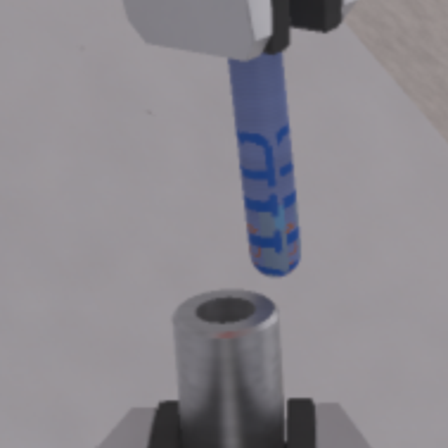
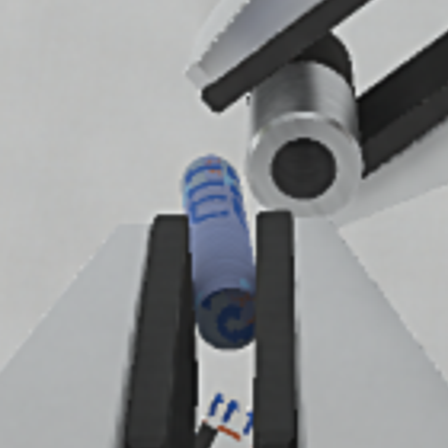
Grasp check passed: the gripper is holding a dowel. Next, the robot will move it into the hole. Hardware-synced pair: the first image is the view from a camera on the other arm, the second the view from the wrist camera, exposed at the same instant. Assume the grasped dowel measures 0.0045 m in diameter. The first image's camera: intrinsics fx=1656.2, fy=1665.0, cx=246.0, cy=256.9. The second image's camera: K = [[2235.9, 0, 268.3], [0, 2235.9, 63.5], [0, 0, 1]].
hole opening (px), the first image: [225, 310]
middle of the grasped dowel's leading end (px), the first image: [277, 274]
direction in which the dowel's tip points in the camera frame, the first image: [0.10, 0.89, 0.45]
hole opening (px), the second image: [303, 169]
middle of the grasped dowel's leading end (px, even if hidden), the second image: [209, 175]
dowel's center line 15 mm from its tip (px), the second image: [219, 249]
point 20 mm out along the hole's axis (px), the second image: [307, 272]
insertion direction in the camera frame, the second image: [0.00, -0.31, 0.95]
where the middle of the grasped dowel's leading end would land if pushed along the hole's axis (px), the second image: [209, 172]
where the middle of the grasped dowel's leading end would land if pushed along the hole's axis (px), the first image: [278, 279]

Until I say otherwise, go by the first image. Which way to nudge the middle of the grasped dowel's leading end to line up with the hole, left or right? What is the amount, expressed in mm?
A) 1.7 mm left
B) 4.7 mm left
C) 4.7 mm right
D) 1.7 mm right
B

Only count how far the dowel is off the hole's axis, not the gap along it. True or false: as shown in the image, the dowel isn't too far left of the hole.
True

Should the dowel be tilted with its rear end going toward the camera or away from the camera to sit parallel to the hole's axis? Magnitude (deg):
4 degrees away

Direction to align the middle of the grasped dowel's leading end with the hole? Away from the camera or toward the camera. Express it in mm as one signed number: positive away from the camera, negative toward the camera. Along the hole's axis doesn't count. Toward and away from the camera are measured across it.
-5.6
